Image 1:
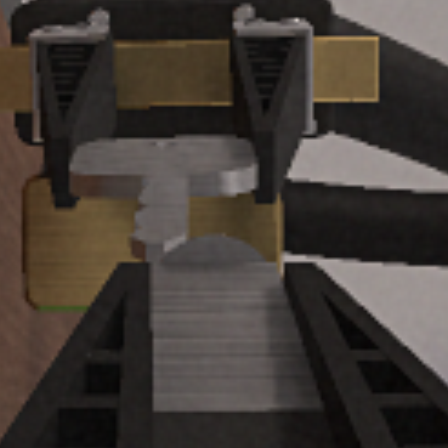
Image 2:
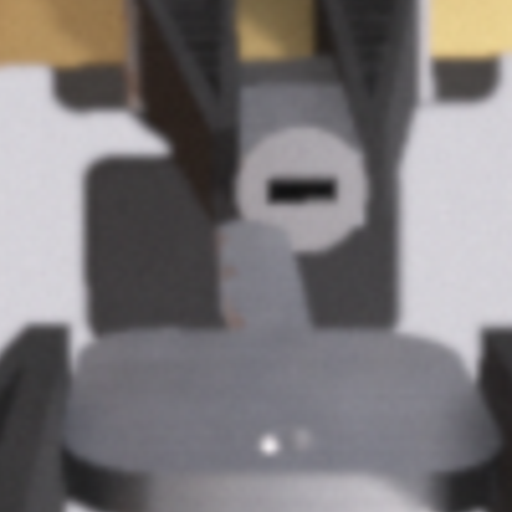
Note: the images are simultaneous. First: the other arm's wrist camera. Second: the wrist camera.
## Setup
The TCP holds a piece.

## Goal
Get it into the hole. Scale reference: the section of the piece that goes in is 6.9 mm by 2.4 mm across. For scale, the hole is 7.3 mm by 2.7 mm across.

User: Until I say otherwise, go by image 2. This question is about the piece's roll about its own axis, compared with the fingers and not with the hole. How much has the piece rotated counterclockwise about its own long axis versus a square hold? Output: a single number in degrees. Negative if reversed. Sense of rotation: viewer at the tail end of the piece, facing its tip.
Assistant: 0

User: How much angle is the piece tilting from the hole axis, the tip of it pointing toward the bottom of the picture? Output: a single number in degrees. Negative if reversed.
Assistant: 2

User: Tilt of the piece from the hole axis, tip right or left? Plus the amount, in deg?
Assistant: Left, 2°

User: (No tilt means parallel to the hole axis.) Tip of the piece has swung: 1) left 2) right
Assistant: 1

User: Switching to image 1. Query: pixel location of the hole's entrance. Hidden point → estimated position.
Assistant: (212, 298)

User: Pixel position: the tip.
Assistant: (155, 252)

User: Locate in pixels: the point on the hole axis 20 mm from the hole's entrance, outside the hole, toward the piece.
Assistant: (203, 239)

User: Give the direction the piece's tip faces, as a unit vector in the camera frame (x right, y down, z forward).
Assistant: [-0.03, 0.23, -0.97]

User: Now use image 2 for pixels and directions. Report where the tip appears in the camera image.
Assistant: (247, 233)

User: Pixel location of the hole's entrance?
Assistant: (301, 190)

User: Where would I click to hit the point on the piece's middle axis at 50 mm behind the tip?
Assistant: (278, 435)

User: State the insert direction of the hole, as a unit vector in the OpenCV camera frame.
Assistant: [0.05, -0.29, 0.96]

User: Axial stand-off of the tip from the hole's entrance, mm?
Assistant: 15.7 mm

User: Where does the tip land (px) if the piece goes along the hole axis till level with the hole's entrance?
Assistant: (246, 189)

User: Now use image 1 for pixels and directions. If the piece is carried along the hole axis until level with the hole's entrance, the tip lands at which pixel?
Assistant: (156, 300)

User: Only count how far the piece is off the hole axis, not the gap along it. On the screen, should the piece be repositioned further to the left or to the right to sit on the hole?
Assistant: It should be repositioned further to the right.

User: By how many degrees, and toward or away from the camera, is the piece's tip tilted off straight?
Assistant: 2 degrees, toward the camera.

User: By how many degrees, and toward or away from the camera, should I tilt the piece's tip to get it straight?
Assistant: 2 degrees, away from the camera.
